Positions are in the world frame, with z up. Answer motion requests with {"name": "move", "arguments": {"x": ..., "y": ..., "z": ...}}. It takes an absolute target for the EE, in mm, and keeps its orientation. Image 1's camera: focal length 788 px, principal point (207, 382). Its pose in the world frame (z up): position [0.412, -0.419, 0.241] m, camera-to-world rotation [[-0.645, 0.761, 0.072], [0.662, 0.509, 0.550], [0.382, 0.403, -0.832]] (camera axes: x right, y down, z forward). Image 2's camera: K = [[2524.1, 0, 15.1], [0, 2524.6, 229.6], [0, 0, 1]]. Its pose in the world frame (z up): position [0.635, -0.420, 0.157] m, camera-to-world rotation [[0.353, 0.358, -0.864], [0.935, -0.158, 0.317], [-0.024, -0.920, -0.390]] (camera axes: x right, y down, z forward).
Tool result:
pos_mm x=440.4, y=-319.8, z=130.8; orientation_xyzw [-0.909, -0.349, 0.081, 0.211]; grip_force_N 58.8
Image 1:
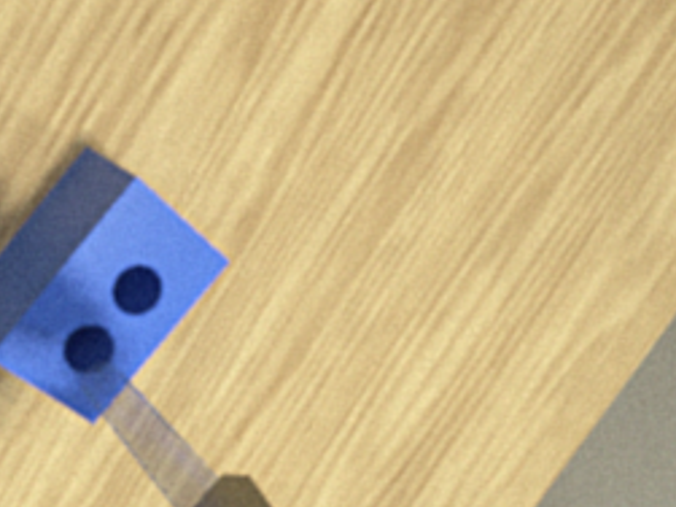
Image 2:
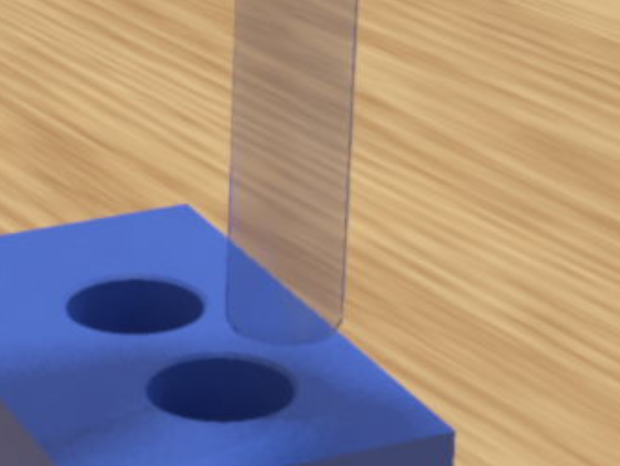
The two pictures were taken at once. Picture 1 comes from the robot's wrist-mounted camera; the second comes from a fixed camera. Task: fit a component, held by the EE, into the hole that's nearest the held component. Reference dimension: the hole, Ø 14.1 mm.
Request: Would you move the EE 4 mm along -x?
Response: {"name": "move", "arguments": {"x": 436.4, "y": -319.8, "z": 130.8}}
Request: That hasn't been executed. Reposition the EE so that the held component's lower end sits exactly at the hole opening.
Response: {"name": "move", "arguments": {"x": 436.7, "y": -324.5, "z": 123.8}}
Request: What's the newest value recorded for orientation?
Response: [-0.909, -0.349, 0.081, 0.211]
